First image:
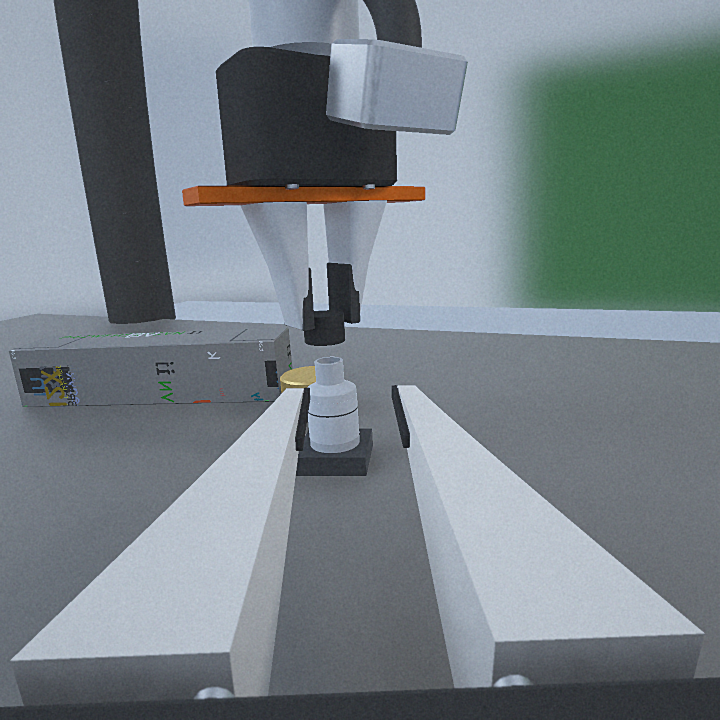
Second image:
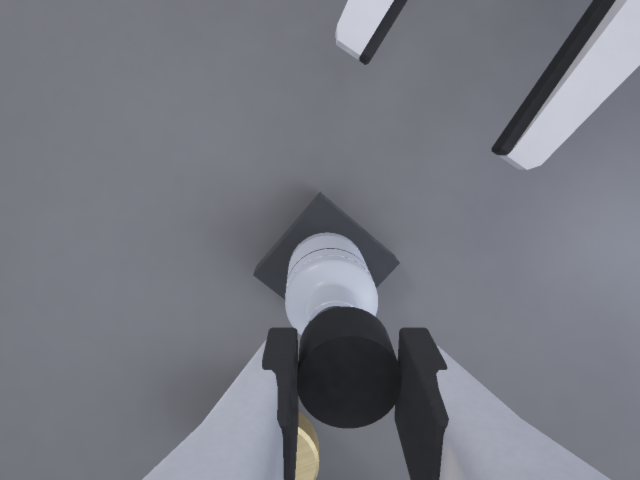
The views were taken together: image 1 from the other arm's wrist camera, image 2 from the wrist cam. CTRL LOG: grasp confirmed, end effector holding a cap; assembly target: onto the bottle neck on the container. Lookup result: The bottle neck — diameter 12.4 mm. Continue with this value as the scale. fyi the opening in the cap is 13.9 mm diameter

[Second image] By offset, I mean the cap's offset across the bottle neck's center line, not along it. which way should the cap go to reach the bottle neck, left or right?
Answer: left
